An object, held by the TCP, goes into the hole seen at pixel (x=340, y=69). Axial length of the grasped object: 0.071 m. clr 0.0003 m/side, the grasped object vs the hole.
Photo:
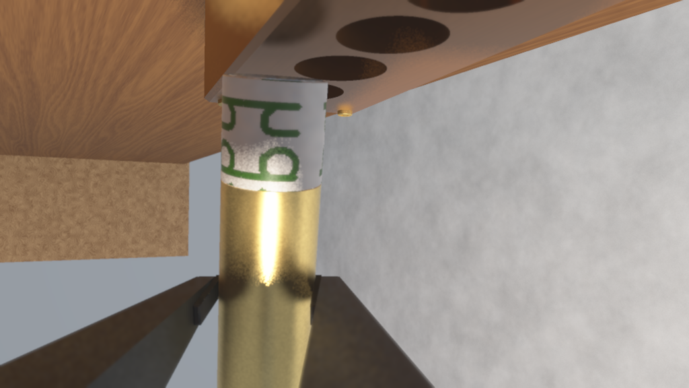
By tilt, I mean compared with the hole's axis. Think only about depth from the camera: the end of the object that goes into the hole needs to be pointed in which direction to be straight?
Away from the camera
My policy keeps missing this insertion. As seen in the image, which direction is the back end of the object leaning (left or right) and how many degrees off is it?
Left, 3 degrees
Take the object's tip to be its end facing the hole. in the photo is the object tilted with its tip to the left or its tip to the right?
right
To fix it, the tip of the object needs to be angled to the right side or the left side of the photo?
It needs to be angled to the left side.
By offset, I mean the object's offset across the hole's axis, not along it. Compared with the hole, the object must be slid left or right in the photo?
Right
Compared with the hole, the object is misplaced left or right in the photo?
Left
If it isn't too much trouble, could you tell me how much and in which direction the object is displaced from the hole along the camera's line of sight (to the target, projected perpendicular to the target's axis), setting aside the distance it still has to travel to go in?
15.7 mm toward the camera
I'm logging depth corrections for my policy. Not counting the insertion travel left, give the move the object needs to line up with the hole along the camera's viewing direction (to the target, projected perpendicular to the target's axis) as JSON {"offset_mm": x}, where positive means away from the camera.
{"offset_mm": 15.7}
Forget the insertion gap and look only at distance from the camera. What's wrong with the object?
Too close to the camera.
